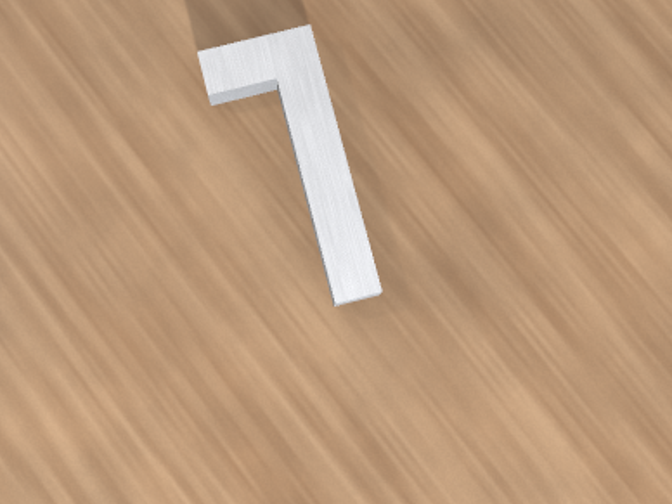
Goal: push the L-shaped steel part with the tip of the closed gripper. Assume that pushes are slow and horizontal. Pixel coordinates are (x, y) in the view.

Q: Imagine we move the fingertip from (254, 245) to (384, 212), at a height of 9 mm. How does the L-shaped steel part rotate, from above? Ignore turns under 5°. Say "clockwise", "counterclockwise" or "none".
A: counterclockwise
